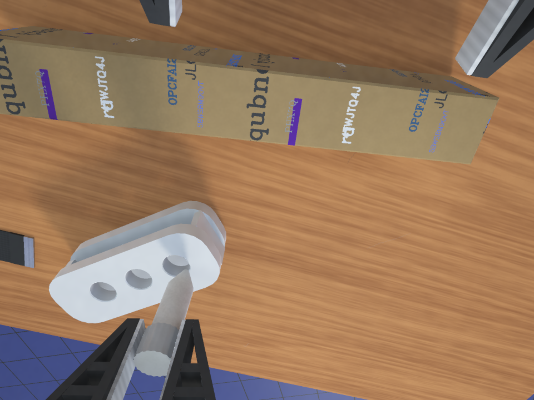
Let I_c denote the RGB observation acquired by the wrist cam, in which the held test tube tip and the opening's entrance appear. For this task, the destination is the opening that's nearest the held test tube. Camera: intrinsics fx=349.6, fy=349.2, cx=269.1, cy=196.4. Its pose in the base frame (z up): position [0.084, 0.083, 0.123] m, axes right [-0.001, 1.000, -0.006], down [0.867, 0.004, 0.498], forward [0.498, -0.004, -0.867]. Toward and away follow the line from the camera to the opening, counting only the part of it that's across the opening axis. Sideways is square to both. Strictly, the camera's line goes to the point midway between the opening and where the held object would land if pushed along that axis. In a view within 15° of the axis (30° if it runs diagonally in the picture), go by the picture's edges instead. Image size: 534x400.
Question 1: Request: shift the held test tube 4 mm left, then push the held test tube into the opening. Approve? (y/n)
Yes. It's already straight, so go ahead.

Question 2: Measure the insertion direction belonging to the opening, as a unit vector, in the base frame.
[0.00, 0.00, -1.00]

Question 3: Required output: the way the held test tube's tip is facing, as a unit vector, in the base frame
[0.00, 0.03, -1.00]
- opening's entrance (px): [175, 266]
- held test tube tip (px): [186, 271]
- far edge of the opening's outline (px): [172, 275]
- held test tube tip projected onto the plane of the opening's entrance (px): [186, 269]
